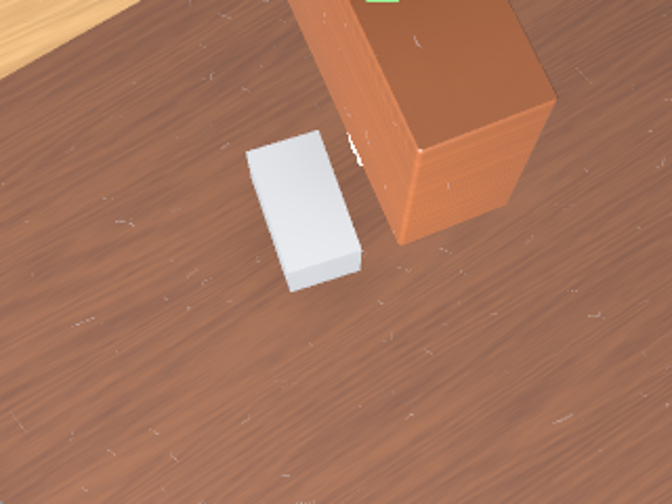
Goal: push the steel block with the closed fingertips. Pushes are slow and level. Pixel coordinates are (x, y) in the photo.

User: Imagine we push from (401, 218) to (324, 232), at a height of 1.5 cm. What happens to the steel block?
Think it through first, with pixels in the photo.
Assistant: In the photo, it goes mostly left.
The center of mass is at (304, 212). Projected to the push's height, it's at (303, 208).
The push's line passes below the center of mass.
Pushing left, below the center of mass, turns it clockwise.
Answer: It slides, and turns clockwise by about 15° (seen from above).
